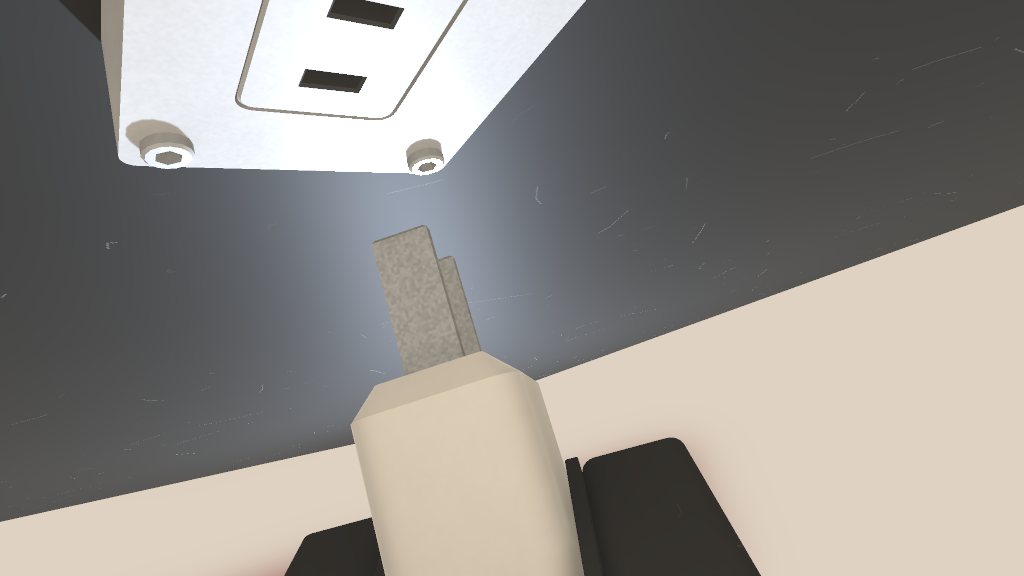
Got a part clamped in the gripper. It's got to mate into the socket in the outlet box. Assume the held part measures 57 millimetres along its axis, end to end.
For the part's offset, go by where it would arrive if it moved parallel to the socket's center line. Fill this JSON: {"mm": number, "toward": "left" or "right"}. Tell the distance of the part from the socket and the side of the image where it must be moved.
{"mm": 2, "toward": "left"}
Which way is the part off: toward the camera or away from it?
Away from the camera, 4 mm.
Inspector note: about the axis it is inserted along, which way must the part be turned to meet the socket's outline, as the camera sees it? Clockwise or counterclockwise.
clockwise
